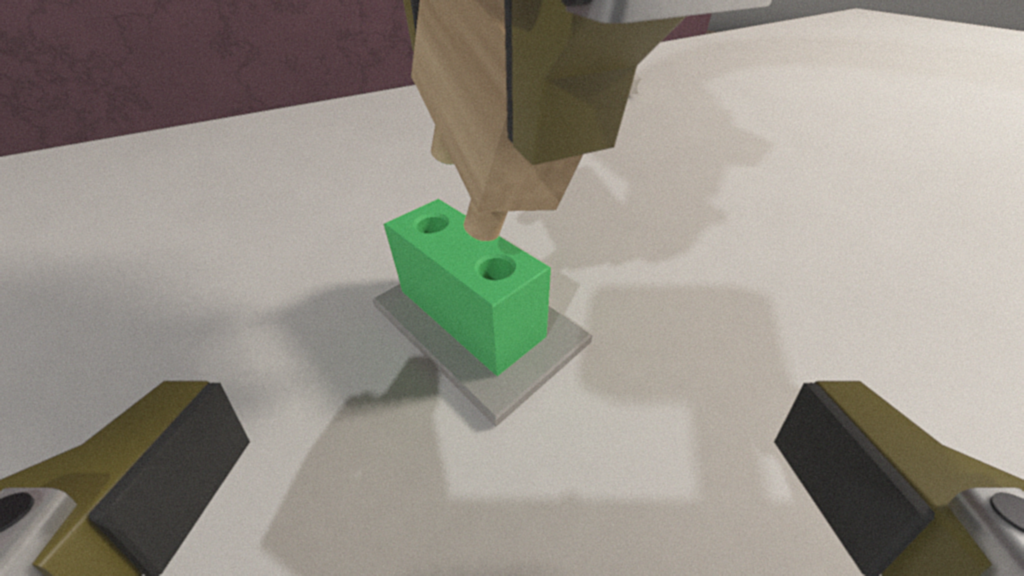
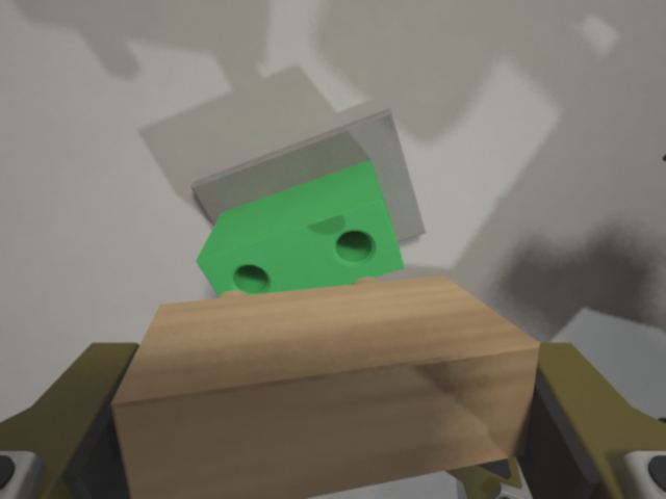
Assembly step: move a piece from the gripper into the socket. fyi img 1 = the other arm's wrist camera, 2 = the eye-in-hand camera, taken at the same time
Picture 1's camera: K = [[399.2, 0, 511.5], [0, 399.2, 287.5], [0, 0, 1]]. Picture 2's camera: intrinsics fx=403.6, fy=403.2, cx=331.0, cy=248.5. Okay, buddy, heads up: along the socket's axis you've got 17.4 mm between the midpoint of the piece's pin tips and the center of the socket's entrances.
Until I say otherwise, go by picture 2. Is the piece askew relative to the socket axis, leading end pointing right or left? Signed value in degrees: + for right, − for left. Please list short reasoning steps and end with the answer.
Leading end at [302, 301]
30 mm back along its center line: [328, 377]
If it were straight, that would be at [290, 418]
The difference has a component of 32.9 px right
At about 6.41 px/mm, that's 32.9 / 6.41 = 5.1 mm
Its tail end leans asin(5.1 / 30) = 10° that way, so its leading end points left
So: -10
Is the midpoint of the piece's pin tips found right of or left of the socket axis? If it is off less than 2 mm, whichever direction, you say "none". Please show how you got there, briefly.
Leading end at [302, 301], socket at [300, 265]
Gap along the axis ≈ 17.4 mm
Pushed straight in, it lands at [306, 259]
Its miss has a component of 5.0 px right
Scale that way ≈ 3.84 px/mm
Offset = 5.0 / 3.84 = 1.3 mm
So: none
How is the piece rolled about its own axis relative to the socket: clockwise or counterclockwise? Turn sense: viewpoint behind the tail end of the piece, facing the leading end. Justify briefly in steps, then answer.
Across its leading end, its midline runs from [213, 310] to [383, 292]
Matched to the socket, that would run from [222, 337] to [378, 265]
So it's rolled about 20° clockwise
So: clockwise
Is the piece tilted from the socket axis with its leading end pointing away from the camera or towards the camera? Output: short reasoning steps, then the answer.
Leading end at [302, 301]
30 mm back along its center line: [328, 377]
If it were straight, that would be at [290, 418]
The difference has a component of 35.6 px towards the camera
At about 4.31 px/mm, that's 35.6 / 4.31 = 8.3 mm
Its tail end leans asin(8.3 / 30) = 16° that way, so its leading end points away from the camera
So: away
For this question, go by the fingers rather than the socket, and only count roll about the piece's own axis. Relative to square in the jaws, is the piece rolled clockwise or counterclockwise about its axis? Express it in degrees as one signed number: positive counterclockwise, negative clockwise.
2
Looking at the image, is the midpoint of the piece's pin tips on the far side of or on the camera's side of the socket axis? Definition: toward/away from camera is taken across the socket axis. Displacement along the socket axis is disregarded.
camera's side
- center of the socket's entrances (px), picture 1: [461, 243]
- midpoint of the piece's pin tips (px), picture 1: [462, 190]
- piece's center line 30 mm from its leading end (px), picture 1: [493, 71]
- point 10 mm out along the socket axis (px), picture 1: [457, 213]
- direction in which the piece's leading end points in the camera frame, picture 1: [-0.30, 0.63, 0.71]
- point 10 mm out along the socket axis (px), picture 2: [298, 287]
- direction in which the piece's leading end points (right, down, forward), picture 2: [-0.20, -0.27, 0.94]
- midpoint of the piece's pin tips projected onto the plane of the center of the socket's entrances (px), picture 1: [468, 244]
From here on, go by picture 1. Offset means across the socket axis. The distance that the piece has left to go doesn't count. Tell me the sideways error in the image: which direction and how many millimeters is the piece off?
Right, 2.1 mm
